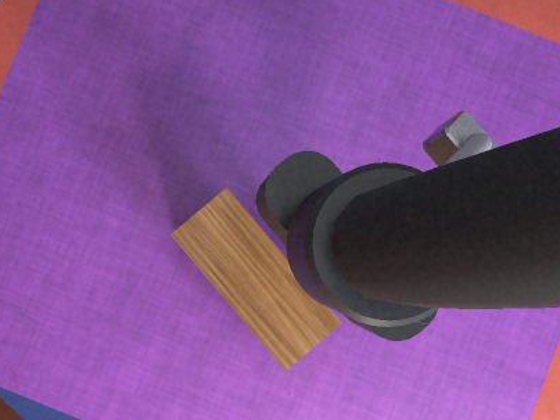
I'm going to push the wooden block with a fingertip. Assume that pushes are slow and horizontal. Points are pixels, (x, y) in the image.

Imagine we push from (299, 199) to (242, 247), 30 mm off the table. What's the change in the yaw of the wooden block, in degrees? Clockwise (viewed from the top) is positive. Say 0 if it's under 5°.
-12
